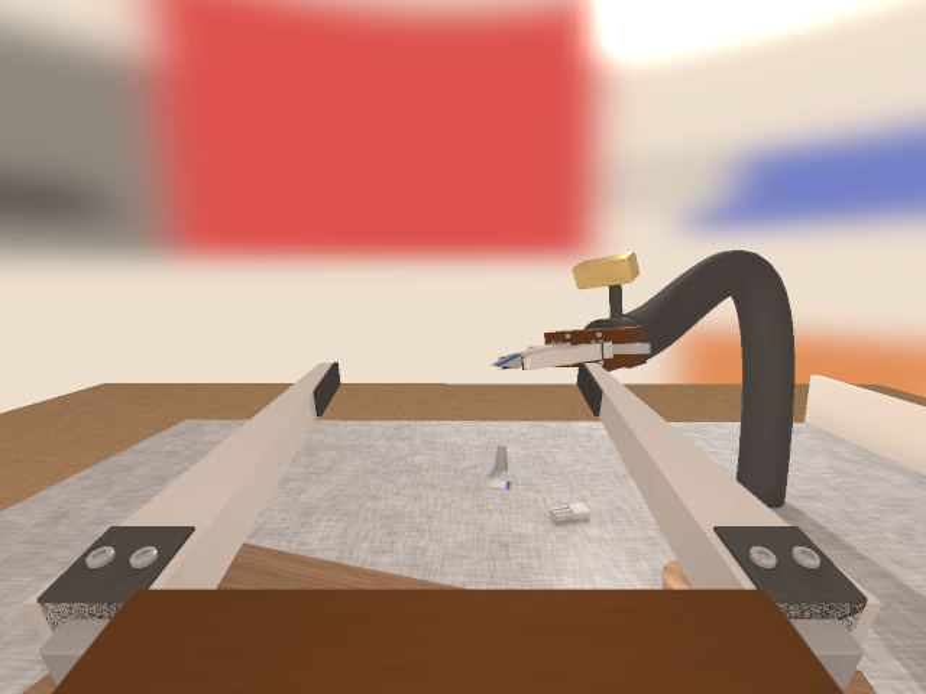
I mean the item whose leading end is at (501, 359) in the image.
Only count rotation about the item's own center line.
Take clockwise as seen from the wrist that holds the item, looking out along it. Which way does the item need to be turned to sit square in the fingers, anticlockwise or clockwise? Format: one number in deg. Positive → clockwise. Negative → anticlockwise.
-23

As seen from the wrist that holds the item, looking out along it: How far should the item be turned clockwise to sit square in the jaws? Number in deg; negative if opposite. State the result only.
-23

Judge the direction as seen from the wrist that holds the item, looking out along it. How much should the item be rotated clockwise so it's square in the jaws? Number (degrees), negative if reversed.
-23
